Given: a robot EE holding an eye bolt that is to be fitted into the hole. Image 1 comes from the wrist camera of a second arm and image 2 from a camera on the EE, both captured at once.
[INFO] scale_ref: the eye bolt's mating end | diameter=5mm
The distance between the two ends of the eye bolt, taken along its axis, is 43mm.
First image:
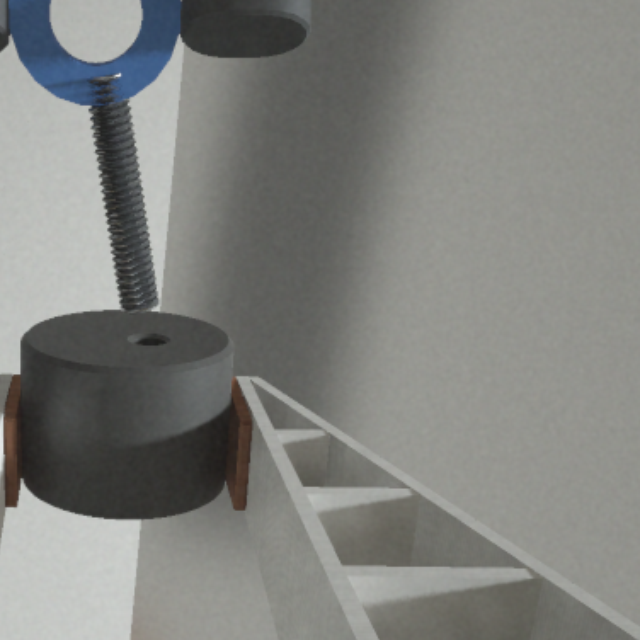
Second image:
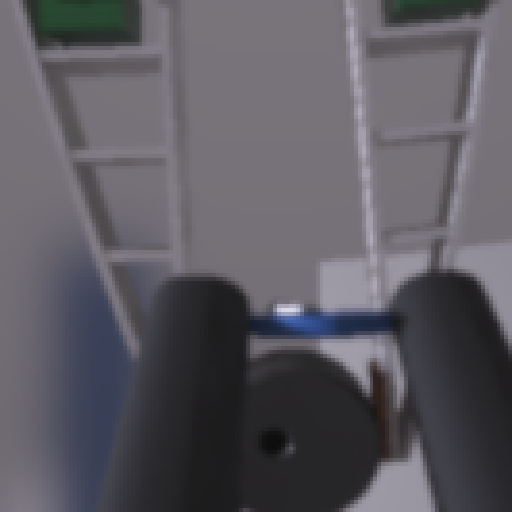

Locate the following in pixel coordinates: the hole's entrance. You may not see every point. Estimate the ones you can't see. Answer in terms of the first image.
(148, 339)

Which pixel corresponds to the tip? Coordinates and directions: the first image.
(139, 306)

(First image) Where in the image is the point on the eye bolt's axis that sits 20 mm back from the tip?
(114, 142)

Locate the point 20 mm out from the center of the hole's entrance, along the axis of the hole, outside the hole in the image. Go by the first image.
(153, 205)

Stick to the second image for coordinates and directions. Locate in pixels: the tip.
(279, 316)

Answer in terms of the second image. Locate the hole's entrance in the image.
(275, 443)

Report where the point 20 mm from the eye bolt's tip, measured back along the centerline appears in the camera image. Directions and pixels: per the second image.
(301, 320)

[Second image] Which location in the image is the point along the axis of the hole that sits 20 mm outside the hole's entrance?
(273, 475)

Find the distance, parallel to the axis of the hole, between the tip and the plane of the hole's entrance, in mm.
12.0 mm

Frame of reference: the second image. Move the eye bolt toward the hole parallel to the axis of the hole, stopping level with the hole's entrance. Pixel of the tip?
(279, 307)

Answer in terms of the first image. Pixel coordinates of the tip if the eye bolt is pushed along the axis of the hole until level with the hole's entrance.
(137, 399)

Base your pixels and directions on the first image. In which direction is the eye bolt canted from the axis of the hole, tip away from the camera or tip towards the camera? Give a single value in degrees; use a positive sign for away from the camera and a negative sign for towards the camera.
+6

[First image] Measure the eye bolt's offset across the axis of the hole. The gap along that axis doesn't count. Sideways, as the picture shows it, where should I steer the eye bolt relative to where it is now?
Further right

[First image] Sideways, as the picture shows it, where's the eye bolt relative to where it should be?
Too far left

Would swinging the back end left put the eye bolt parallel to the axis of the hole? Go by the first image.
No

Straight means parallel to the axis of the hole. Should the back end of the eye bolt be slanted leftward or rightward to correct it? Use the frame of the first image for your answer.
It should be slanted rightward.

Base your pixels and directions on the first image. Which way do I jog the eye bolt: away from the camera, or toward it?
away

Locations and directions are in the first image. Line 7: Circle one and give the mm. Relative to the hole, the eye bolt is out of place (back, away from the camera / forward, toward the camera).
Forward, toward the camera, 26.9 mm

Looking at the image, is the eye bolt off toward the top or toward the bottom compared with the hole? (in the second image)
It's off toward the top of the image.

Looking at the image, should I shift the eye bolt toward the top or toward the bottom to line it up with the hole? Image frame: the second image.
Shift it toward the bottom of the image.

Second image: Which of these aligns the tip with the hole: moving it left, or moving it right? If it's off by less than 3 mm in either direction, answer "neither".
neither

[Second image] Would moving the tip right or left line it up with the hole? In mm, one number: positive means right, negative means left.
-0.8

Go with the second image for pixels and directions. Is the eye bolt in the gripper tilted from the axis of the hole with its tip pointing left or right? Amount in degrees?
10 degrees left

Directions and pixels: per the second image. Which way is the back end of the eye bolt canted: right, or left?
It's canted right.
